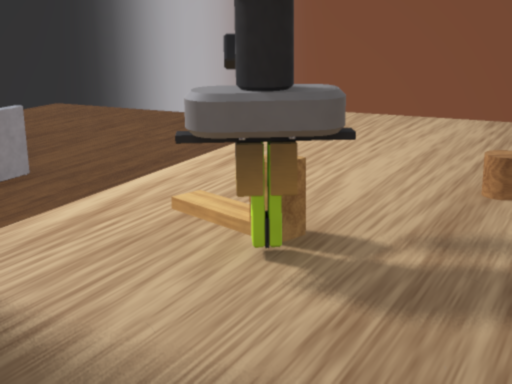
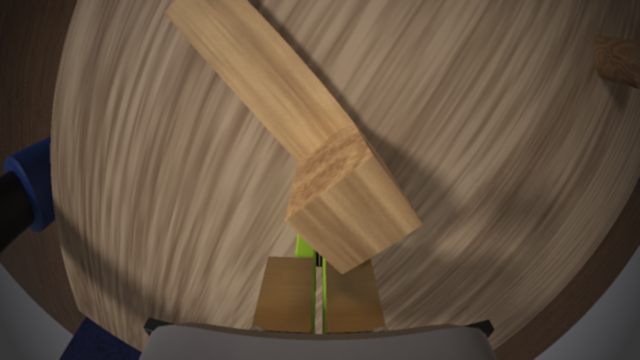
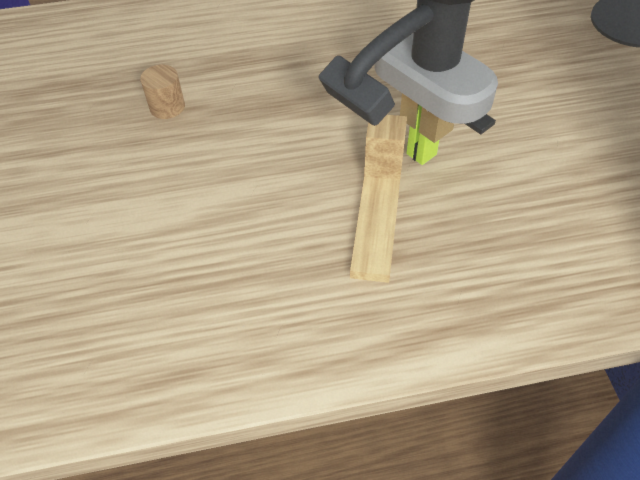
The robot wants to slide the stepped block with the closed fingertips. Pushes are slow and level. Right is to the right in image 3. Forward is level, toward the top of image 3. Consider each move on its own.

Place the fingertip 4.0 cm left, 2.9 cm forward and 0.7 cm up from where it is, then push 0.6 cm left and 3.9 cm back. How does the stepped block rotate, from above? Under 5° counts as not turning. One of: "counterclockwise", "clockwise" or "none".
none

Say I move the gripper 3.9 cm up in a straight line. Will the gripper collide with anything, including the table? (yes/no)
no

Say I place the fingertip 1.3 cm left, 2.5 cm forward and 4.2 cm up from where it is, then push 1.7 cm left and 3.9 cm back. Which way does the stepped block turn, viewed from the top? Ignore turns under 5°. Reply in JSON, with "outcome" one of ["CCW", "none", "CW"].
{"outcome": "none"}
